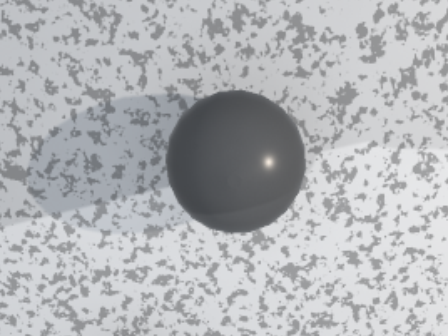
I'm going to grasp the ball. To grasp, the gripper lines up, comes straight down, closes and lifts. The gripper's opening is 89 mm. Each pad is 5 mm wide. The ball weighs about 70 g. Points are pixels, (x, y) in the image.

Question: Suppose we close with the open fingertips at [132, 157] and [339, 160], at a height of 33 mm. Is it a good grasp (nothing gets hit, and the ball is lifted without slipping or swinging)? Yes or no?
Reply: Yes
